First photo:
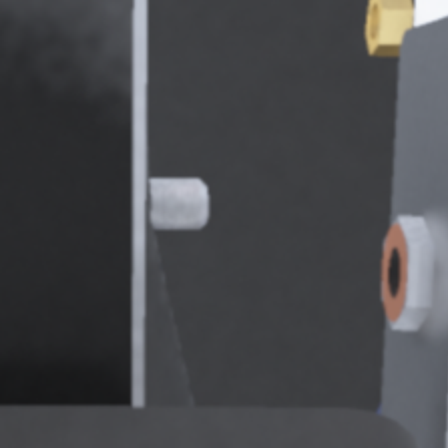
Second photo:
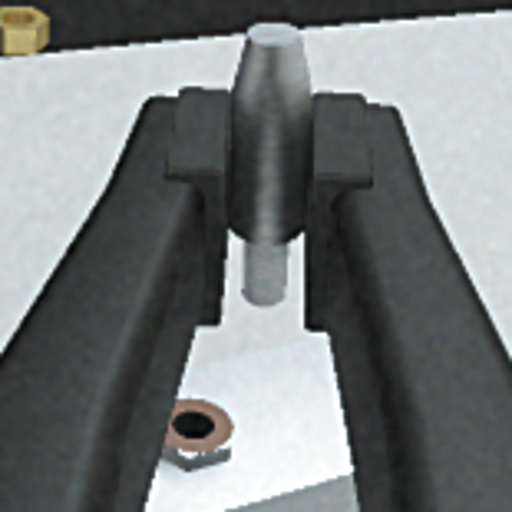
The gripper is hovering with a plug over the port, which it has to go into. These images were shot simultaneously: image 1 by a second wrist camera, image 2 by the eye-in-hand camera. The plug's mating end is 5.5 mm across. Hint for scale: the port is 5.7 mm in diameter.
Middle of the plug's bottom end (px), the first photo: (206, 203)
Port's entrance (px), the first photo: (394, 272)
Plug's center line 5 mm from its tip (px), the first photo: (160, 204)
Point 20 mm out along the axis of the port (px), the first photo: (211, 262)
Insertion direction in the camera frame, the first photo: [1.00, 0.05, -0.08]
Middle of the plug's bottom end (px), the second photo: (263, 298)
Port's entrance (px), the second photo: (193, 425)
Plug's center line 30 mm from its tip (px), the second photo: (272, 81)
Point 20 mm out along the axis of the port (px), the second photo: (205, 305)
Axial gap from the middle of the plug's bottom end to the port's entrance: 21 mm
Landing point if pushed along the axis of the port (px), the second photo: (246, 426)
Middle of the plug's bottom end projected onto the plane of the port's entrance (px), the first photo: (404, 214)
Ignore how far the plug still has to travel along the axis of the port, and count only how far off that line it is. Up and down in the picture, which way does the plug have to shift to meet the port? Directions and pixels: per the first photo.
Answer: Down
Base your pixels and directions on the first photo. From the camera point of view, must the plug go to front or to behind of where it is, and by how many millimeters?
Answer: To behind, 3 mm
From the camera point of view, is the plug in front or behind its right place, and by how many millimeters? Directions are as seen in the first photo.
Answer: In front, 3 mm
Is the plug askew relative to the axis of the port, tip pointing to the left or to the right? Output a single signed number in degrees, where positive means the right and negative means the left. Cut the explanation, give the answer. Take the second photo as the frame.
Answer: 4.0
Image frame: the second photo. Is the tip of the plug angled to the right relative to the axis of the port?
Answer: Yes
